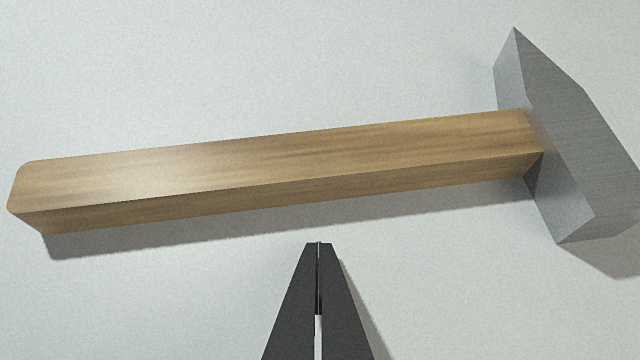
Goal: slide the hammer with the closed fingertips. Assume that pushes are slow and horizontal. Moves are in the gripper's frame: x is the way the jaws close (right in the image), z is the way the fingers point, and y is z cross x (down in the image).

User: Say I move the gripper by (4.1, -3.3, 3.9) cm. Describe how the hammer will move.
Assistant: It slides, and turns clockwise by about 15° (seen from above).
